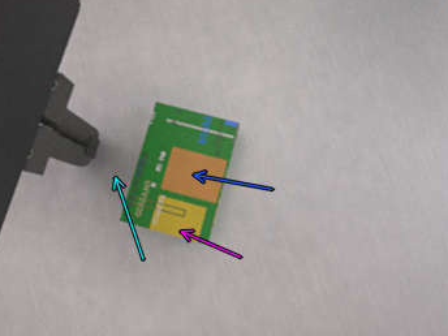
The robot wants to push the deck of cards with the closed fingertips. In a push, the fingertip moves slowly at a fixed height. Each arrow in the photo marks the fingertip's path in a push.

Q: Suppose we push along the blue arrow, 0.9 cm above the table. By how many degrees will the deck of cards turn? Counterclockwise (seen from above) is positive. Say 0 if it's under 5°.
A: 0
